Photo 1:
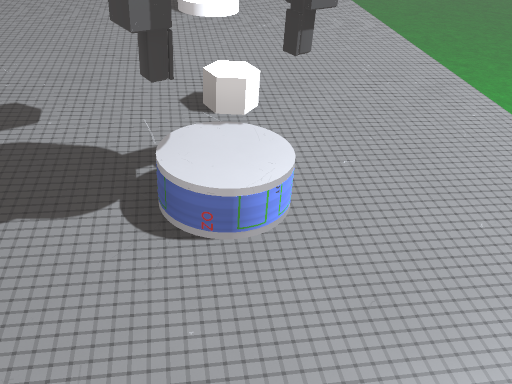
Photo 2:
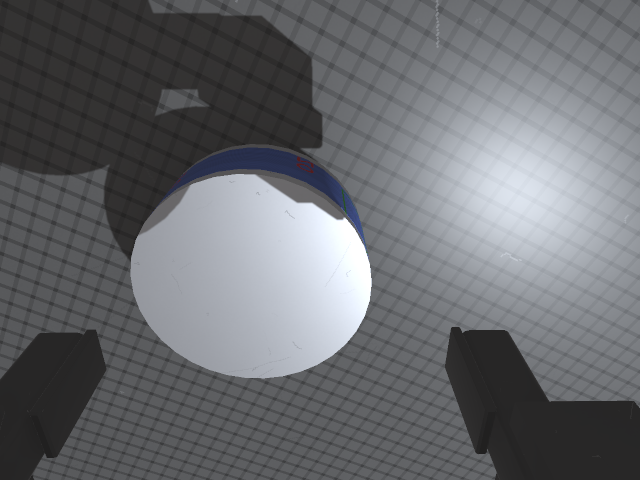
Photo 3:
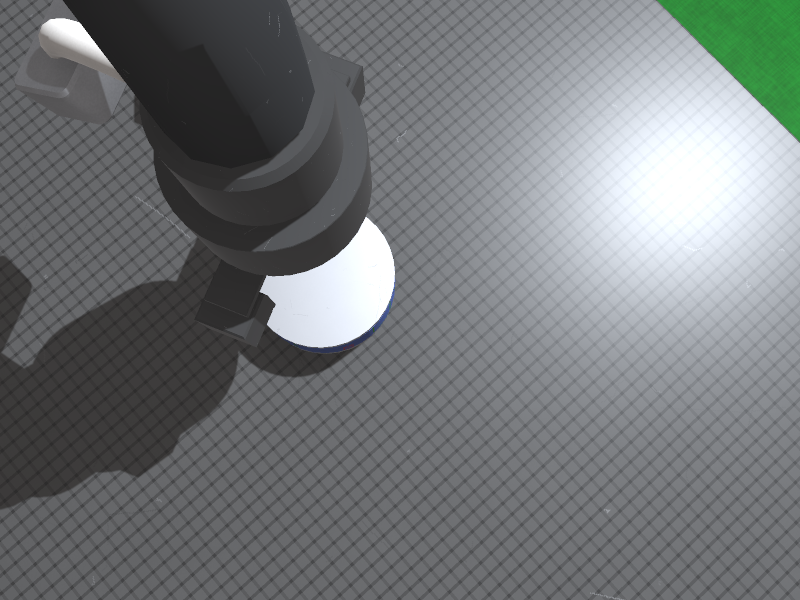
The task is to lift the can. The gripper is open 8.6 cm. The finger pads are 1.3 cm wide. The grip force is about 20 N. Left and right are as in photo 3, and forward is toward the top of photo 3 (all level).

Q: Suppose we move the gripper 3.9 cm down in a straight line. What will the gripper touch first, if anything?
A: Nothing
